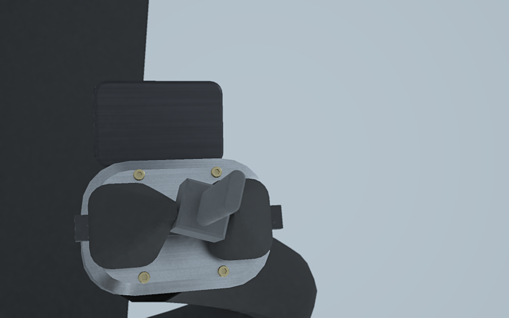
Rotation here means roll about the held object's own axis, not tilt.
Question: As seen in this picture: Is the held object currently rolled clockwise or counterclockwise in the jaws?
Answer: Clockwise
